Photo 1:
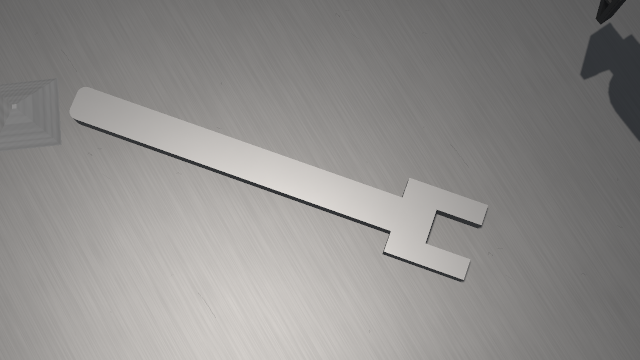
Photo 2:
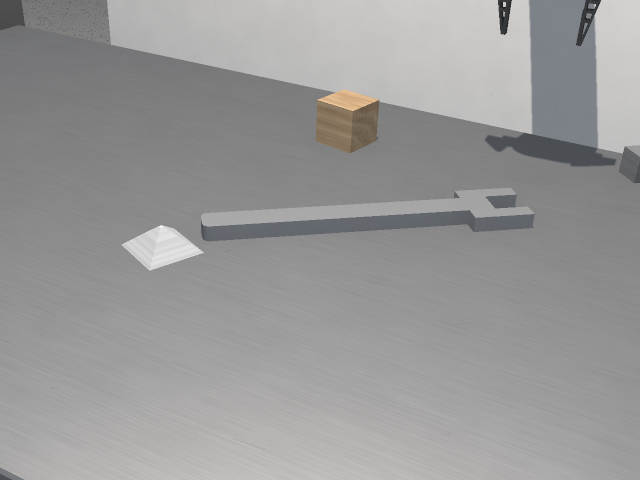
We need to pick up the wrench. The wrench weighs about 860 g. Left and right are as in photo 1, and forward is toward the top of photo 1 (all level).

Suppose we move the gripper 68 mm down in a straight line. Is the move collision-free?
Yes
